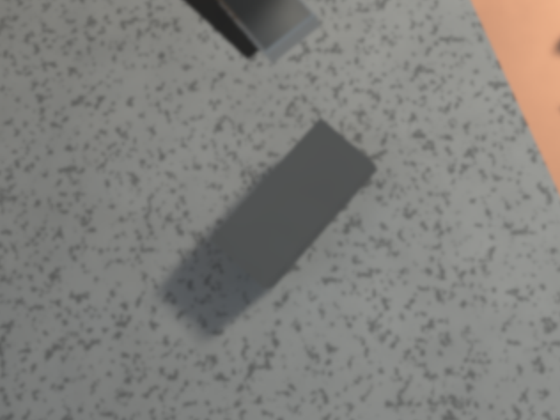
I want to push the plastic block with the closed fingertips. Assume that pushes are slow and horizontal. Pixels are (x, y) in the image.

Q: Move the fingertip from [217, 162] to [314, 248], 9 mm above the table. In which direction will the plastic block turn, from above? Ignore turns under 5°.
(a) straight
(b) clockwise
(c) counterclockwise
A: c
